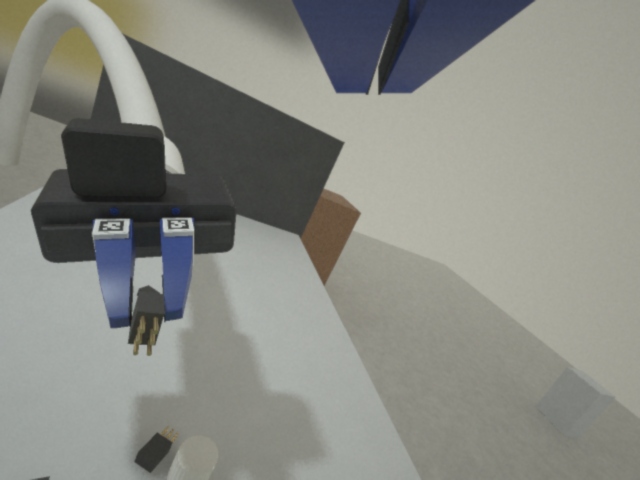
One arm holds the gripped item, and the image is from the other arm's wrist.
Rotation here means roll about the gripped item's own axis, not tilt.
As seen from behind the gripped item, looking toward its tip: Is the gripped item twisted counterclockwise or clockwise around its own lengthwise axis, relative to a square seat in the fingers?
Counterclockwise
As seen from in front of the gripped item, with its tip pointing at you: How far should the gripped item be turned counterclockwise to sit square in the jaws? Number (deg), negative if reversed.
16.3
